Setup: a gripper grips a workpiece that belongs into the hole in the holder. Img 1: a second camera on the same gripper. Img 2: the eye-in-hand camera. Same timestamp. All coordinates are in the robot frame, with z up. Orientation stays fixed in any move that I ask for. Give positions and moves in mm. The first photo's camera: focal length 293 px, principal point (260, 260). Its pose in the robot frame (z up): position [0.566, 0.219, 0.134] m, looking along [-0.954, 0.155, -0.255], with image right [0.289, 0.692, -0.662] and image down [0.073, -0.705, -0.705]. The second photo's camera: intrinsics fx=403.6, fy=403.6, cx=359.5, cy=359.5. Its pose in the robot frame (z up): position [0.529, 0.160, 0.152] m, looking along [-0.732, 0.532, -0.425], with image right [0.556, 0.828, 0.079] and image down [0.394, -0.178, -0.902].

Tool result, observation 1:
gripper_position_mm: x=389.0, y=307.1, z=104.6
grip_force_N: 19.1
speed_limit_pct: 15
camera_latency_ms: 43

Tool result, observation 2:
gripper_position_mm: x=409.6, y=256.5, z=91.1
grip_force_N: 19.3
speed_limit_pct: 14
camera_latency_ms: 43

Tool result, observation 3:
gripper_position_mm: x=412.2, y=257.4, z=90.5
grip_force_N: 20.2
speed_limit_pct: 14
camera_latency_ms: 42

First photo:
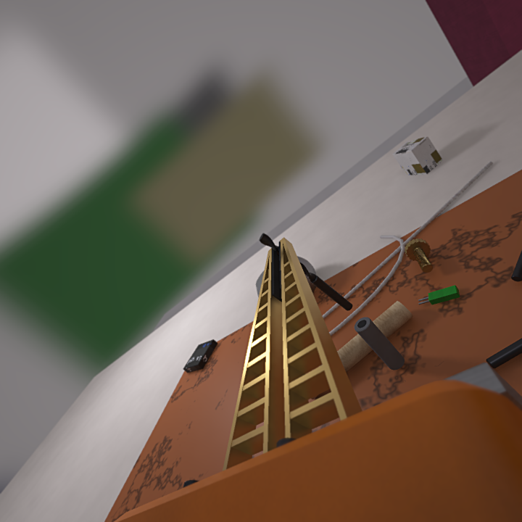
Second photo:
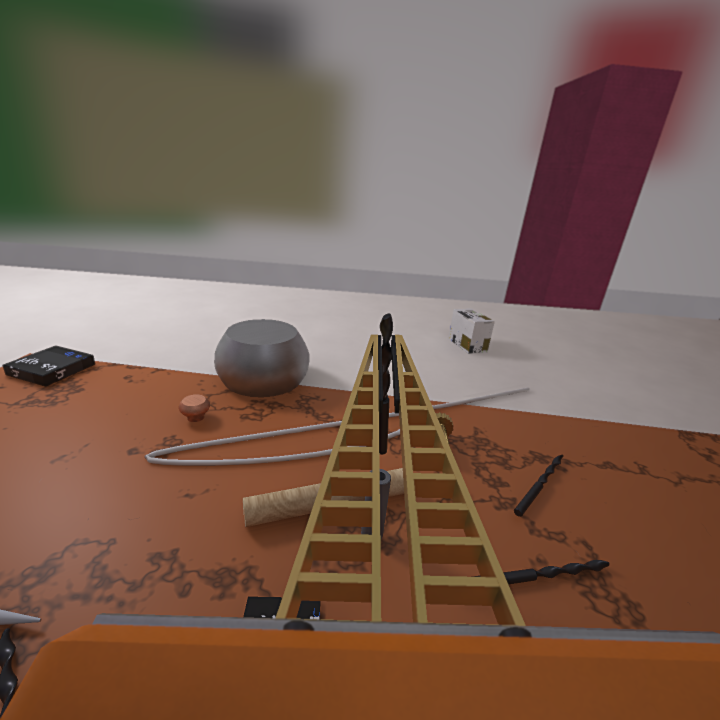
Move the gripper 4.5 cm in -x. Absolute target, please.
x=367.2, y=257.4, z=90.5
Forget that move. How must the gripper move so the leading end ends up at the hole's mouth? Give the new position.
x=414.9, y=255.7, z=77.8
